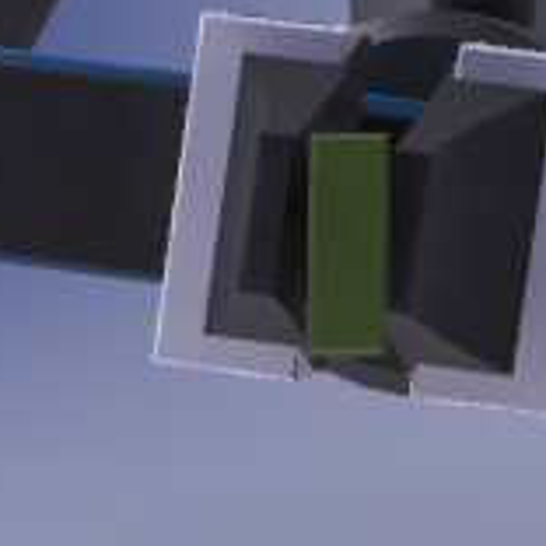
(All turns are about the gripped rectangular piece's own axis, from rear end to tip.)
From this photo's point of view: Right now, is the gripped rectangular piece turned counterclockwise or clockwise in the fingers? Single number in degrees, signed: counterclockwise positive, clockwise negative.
+8
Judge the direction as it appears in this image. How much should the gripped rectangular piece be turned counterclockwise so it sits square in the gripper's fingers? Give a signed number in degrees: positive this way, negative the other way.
-8
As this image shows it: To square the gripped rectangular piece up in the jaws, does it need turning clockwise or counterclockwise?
clockwise
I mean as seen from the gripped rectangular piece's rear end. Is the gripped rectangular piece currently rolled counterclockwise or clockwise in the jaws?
clockwise
